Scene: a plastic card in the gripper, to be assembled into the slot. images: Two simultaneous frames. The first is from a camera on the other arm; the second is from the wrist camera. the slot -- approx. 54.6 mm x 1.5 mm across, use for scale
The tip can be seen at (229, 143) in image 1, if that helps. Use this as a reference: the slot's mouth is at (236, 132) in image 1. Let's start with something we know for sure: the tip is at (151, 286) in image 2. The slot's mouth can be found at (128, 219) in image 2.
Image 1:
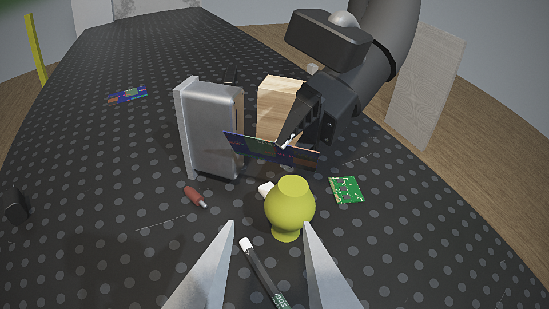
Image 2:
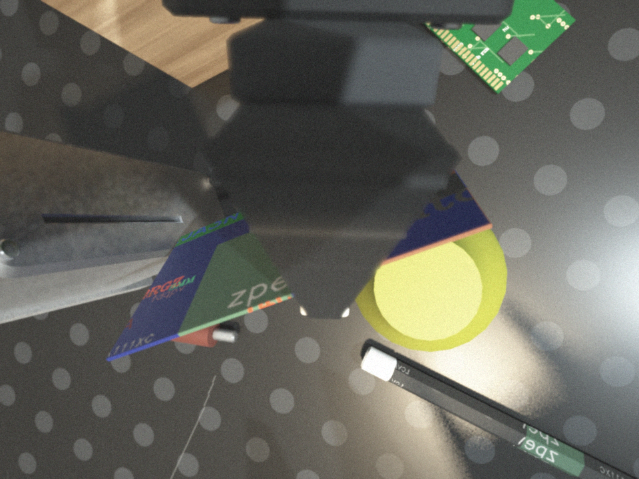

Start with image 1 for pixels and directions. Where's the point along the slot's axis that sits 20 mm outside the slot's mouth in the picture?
(255, 136)
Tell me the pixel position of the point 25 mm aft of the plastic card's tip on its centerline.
(254, 148)
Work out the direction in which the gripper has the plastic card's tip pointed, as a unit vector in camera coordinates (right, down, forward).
[-0.96, -0.22, 0.17]
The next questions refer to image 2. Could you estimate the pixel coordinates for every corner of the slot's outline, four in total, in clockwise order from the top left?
(47, 215), (179, 217), (180, 221), (49, 222)
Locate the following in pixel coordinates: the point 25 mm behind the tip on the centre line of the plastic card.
(228, 256)
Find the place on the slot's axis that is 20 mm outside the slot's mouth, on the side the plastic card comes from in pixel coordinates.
(186, 193)
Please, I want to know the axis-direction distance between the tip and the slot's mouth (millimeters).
1.2 mm
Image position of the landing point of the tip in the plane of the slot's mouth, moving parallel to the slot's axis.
(147, 288)
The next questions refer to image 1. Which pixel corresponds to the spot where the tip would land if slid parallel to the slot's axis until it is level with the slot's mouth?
(228, 142)
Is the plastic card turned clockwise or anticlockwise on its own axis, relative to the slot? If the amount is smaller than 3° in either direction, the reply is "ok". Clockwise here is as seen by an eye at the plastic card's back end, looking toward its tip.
anticlockwise
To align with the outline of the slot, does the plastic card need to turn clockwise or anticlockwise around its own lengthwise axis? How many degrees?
clockwise, 30°
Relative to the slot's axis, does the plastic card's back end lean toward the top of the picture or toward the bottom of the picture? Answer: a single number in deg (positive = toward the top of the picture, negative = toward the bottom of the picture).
0
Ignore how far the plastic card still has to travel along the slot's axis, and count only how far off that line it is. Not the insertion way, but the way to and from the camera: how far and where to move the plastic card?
17.0 mm farther from the camera
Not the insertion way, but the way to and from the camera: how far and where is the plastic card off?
17.0 mm too close to the camera
